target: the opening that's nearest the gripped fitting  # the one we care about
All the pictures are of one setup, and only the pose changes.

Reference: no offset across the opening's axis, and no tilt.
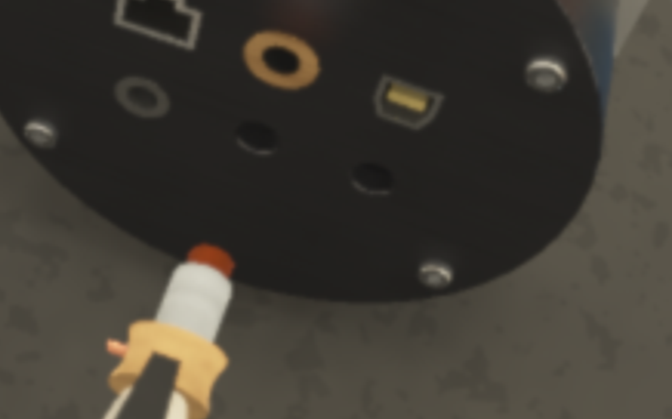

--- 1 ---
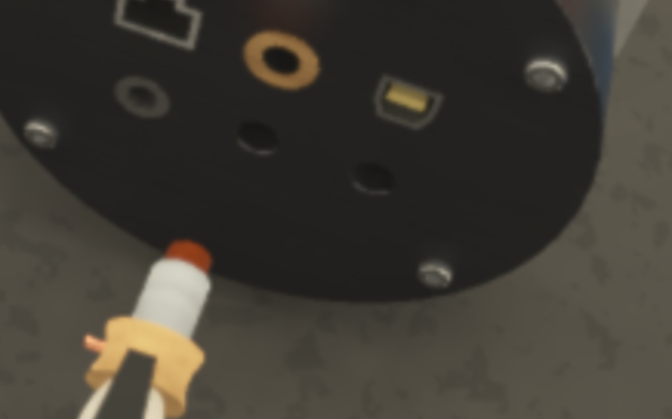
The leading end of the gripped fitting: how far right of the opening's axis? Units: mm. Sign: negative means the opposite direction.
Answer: -4
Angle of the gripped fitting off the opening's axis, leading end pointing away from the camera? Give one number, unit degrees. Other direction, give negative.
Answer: -1
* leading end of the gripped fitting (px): (190, 254)
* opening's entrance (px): (257, 137)
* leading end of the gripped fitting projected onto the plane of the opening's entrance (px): (238, 131)

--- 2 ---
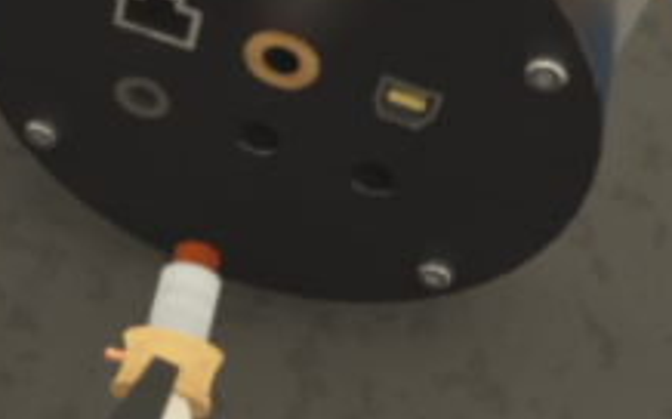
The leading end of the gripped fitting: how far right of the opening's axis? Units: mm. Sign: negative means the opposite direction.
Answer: -3
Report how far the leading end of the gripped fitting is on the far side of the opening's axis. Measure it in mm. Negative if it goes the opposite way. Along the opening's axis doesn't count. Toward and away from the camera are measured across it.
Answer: 3
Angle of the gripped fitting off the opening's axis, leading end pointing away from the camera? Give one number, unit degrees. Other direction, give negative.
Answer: -4
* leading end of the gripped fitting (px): (197, 253)
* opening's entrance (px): (257, 137)
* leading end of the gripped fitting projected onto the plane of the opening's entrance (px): (239, 143)

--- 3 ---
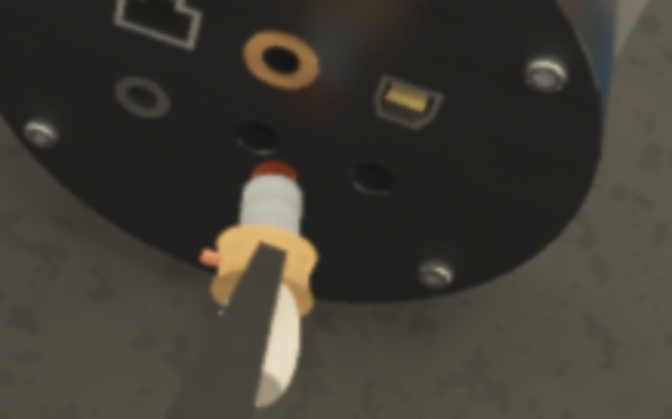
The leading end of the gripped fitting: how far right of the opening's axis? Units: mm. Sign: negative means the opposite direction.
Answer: 5
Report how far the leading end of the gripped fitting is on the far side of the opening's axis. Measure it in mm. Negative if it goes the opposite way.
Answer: -2
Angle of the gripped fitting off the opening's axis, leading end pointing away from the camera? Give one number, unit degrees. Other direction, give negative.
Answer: 10
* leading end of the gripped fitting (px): (274, 176)
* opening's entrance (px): (257, 137)
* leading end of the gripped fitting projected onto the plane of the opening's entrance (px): (287, 140)

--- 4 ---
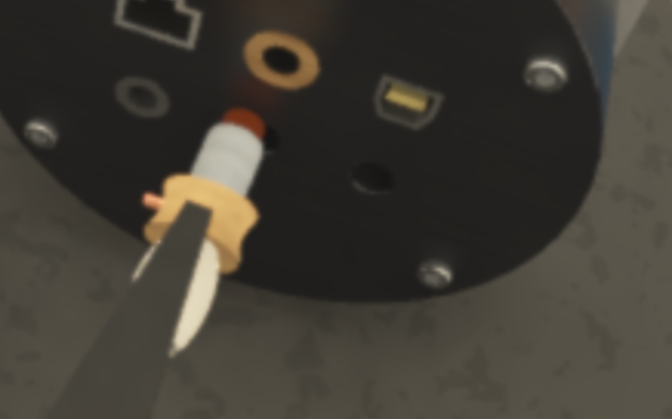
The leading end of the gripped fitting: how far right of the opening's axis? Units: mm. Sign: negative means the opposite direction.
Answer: -3
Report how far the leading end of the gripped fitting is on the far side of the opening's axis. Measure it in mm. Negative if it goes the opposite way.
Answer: -5
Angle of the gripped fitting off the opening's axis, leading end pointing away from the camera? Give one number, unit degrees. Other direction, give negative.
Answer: -2
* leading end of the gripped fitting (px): (244, 122)
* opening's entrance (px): (257, 137)
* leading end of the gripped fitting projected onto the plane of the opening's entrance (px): (246, 116)

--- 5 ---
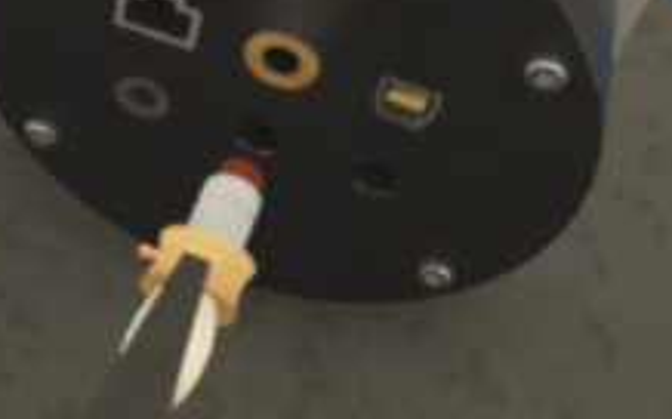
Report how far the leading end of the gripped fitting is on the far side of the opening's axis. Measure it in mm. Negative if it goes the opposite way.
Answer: -4
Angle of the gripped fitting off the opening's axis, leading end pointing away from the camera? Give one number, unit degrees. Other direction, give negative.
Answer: 0
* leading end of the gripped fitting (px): (242, 172)
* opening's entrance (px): (257, 137)
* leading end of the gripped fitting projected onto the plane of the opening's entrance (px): (260, 124)

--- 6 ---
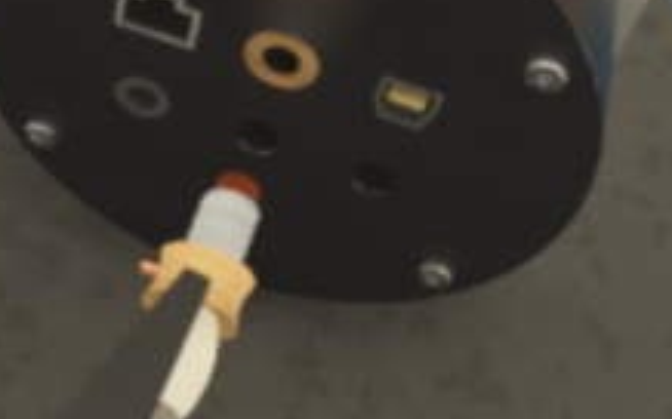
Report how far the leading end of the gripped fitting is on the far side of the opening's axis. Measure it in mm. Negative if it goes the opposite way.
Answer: 0
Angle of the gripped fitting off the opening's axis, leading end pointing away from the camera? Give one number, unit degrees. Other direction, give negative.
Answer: 0
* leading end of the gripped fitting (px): (239, 186)
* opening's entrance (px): (257, 137)
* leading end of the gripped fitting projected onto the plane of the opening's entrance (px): (257, 137)
